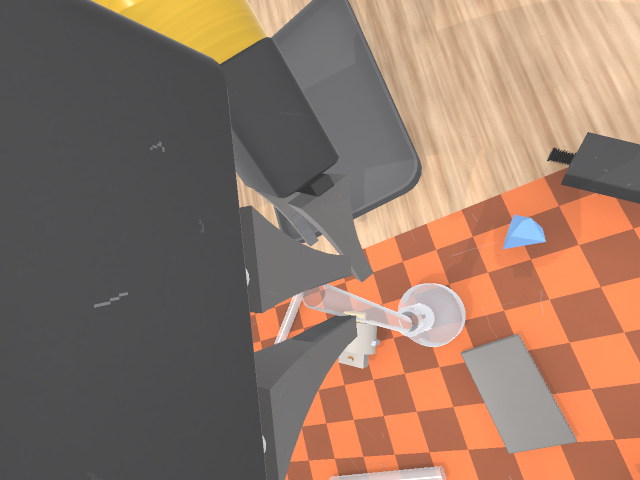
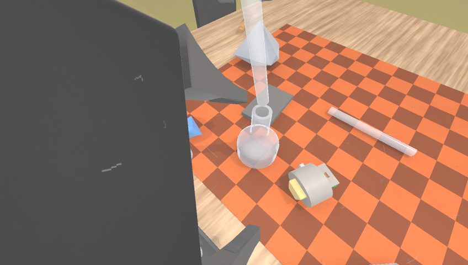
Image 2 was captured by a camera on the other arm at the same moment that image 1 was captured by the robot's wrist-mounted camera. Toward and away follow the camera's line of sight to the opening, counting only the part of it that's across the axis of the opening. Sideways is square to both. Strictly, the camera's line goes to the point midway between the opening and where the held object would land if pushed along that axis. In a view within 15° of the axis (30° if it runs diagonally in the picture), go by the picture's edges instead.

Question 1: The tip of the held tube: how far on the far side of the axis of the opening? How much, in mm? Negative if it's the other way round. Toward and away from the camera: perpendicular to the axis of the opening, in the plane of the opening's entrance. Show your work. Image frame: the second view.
The second view: tip at (263, 101), opening at (262, 111)
The first view: tip at (404, 324), opening at (408, 321)
Let g be the gap along the axis, d the offset away from the second view's camera, and s the offset to the right in the second view
s ≈ -0.5 mm
In the second view it looks 8.5 mm out along the axis: 0.66 g + 0.75 d = 8.5
In the first view it looks 0.4 mm across the axis (down is positive): 0.87 d + 0.49 s = 0.4
Solving: g = 12.0 mm, d = 0.7 mm
Answer: 0.7
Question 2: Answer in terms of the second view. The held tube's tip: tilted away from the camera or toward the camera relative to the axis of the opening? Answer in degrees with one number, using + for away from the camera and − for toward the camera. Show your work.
Tip at (263, 101)
50 mm back along its center line: (257, 51)
If it were straight, that would be at (270, 45)
The difference has a component of 5.8 px toward the camera
At about 0.94 px/mm, that's 5.8 / 0.94 = 6.2 mm
Its back end leans asin(6.2 / 50) = 7° that way, so its tip points away from the camera
Answer: 7
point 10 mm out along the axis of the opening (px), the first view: (403, 323)
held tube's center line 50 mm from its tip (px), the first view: (371, 313)
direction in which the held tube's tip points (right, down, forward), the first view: [0.51, 0.31, 0.80]
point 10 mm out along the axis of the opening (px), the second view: (263, 103)
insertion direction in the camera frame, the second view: [0.03, 0.56, 0.83]
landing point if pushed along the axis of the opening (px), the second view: (261, 110)
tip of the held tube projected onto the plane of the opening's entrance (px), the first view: (409, 321)
